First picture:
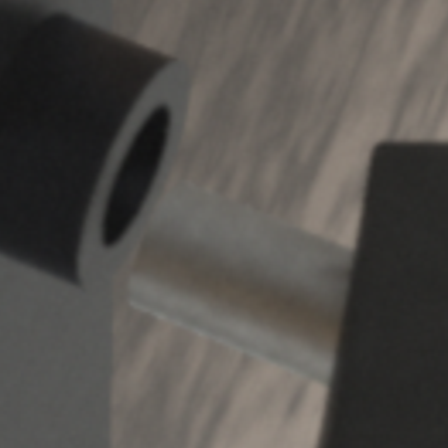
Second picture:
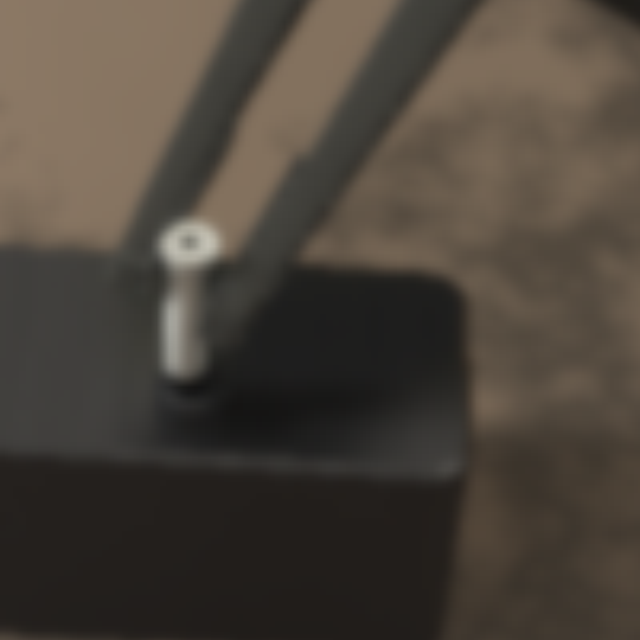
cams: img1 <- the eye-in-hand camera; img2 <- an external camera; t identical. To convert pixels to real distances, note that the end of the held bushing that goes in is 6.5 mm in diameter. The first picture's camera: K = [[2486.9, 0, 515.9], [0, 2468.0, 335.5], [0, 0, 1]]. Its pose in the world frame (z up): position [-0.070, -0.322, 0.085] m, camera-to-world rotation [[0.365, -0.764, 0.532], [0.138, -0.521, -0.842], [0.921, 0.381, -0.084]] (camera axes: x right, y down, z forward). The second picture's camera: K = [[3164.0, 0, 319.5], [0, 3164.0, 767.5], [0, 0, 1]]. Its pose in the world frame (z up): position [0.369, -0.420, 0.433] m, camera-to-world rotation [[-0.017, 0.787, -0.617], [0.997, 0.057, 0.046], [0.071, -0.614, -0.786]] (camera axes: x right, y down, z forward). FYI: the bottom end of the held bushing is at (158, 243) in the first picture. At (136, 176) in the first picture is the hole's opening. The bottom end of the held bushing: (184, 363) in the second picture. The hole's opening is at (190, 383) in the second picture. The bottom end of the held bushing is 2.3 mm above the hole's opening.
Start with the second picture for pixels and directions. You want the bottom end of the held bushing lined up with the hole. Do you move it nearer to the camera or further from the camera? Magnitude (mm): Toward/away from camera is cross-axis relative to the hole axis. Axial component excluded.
nearer, 2 mm
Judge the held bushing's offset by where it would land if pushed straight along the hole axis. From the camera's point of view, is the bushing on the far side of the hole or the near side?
The far side
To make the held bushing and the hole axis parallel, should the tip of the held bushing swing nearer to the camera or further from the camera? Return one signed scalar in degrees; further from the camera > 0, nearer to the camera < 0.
0
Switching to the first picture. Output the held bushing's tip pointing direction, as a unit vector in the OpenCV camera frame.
[-0.92, -0.38, 0.08]
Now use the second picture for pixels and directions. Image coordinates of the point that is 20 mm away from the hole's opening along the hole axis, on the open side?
(195, 295)
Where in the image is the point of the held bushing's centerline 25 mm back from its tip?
(190, 252)
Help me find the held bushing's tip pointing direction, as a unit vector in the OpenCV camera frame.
[-0.07, 0.61, 0.79]
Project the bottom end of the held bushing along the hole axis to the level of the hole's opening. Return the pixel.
(184, 373)
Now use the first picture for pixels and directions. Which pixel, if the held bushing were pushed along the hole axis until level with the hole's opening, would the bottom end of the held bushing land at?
(114, 224)
